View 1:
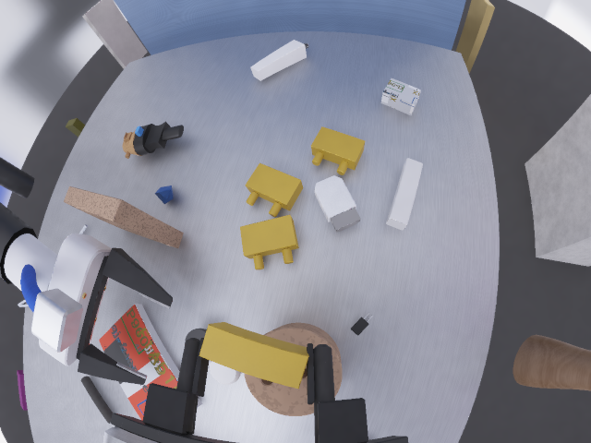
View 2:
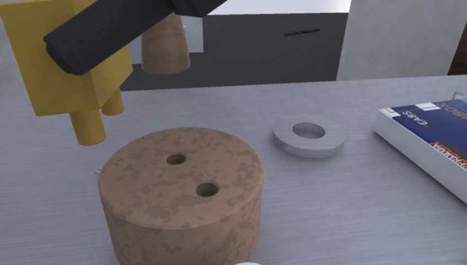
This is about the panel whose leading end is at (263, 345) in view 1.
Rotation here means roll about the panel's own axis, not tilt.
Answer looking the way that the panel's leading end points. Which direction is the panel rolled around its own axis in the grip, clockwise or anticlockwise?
Clockwise
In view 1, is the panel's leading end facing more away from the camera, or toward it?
Away
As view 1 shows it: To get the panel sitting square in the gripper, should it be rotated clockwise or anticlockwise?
Anticlockwise
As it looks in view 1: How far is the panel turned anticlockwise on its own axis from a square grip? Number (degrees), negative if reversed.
-16
